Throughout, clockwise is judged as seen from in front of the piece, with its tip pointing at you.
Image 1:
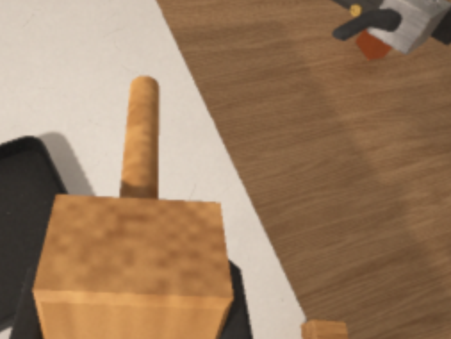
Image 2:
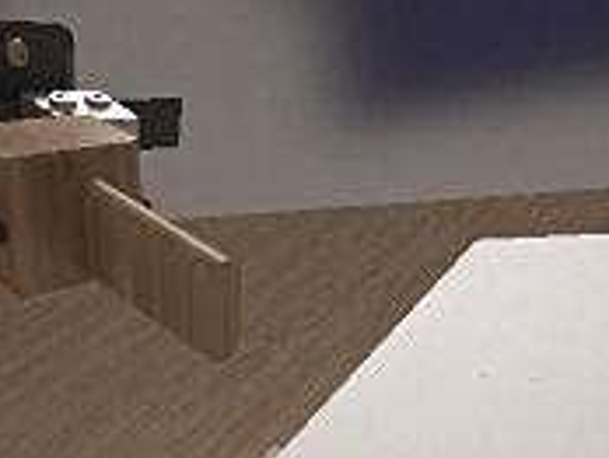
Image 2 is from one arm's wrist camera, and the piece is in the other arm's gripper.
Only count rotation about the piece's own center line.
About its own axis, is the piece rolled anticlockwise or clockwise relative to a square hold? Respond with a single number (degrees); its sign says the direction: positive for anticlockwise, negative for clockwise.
4
